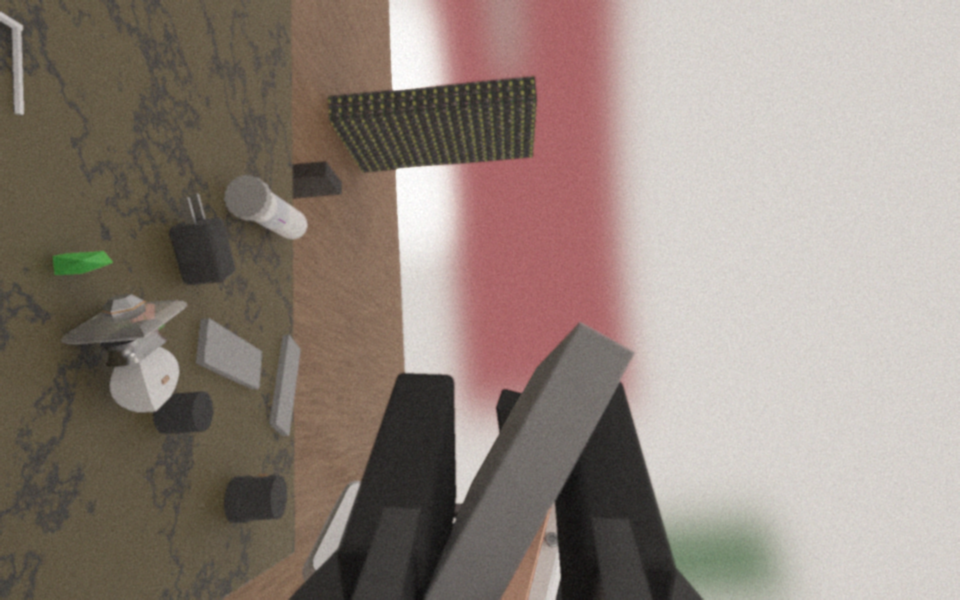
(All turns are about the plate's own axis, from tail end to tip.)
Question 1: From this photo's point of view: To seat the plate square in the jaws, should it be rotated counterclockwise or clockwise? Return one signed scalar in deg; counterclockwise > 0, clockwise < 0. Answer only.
28

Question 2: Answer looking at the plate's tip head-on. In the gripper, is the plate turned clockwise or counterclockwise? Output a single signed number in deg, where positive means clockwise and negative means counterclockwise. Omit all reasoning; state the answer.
-28

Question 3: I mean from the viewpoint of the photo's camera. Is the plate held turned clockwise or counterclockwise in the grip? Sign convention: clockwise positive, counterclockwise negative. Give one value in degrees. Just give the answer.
28
